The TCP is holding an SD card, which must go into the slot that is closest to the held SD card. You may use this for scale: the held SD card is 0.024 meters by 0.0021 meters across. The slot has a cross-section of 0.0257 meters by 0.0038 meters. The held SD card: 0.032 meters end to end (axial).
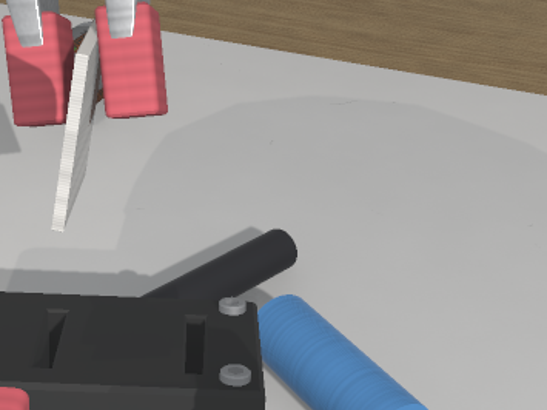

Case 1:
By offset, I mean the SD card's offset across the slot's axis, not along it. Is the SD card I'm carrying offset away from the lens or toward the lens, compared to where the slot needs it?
It's offset toward the lens.
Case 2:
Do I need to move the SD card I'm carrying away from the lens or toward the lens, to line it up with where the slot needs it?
I need to move it away from the lens.
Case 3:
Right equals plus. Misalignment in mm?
4 mm
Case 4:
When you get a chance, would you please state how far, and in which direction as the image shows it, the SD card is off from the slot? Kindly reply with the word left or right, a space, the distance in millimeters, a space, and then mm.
right 4 mm
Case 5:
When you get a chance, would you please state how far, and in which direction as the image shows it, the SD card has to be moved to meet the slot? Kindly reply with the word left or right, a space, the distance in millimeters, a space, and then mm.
left 4 mm
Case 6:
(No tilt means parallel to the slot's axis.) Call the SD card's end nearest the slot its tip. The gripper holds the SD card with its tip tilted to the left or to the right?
The tip is tilted to the left.
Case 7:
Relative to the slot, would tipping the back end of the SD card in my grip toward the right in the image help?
No
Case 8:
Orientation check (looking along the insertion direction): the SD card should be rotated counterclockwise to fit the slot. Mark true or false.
True
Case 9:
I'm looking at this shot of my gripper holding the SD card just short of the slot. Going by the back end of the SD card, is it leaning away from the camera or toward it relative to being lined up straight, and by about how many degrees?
Toward the camera, 8°
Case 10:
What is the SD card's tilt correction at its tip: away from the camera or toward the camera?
The tip needs 8° toward the camera.
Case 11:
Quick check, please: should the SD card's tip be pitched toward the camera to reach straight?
Yes
